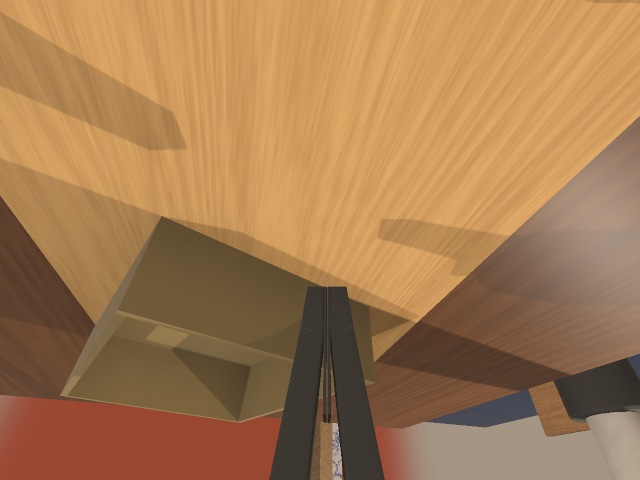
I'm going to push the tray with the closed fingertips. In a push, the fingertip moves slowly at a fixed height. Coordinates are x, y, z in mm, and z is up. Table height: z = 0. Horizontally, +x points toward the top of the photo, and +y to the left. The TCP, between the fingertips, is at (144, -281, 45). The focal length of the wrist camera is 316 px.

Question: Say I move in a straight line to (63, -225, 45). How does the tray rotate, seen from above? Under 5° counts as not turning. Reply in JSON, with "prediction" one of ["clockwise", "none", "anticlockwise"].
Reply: {"prediction": "none"}
